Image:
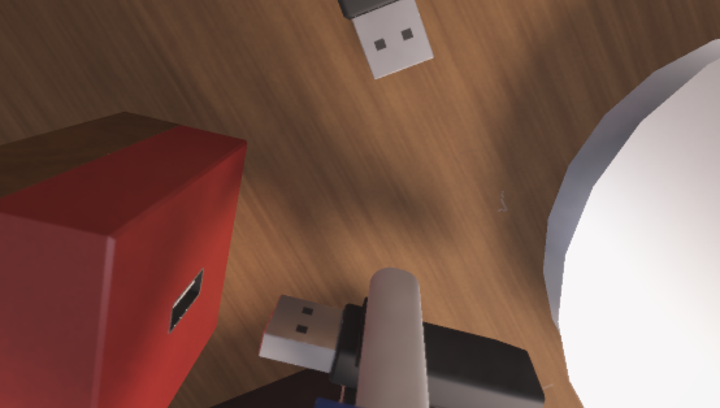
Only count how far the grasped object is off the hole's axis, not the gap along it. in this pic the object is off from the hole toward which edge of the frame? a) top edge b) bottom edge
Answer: b
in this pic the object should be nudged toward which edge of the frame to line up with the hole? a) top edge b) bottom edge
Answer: a
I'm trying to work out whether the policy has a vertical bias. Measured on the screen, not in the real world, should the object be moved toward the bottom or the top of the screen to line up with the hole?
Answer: Top
